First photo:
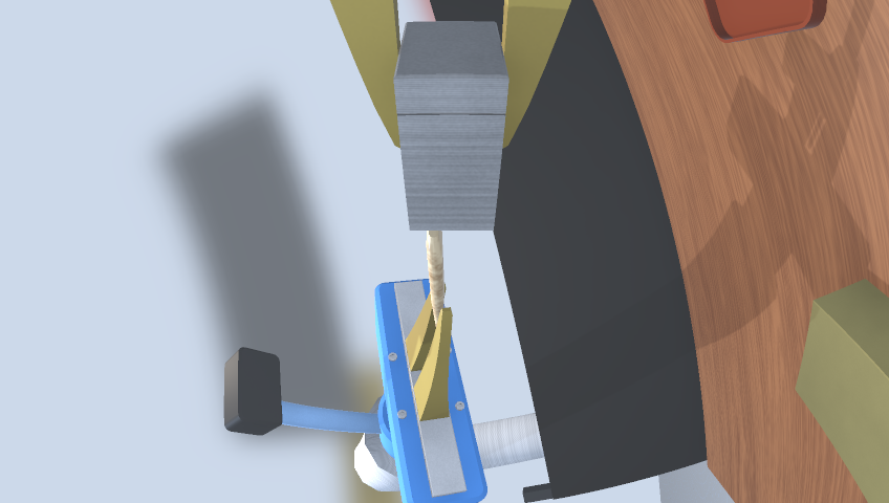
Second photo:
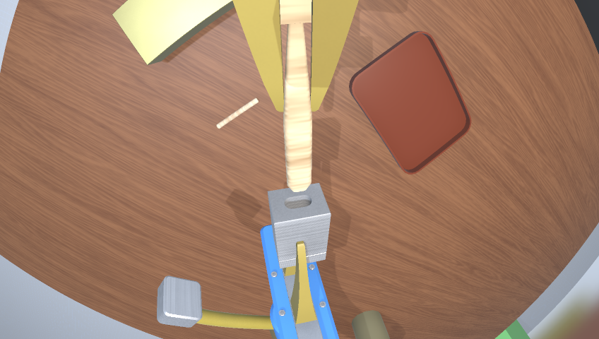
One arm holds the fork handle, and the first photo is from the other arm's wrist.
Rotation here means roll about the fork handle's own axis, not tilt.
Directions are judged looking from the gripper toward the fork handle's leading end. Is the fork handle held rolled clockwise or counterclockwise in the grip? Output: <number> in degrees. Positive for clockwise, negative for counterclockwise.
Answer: -12

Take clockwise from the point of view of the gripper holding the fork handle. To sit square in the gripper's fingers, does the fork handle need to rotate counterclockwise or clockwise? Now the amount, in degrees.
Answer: Clockwise, 12 degrees

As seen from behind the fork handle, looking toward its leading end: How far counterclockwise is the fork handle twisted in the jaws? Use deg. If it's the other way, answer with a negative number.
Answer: 12

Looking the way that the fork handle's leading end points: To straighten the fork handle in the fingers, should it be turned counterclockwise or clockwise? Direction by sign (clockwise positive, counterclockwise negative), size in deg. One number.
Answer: 12
